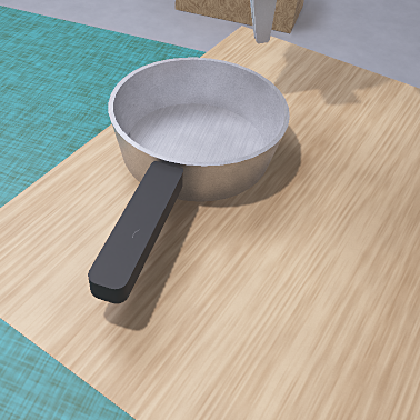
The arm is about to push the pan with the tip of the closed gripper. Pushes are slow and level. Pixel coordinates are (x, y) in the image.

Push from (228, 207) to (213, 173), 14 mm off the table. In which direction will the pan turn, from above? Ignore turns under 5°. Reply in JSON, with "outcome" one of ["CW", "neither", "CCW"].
{"outcome": "neither"}
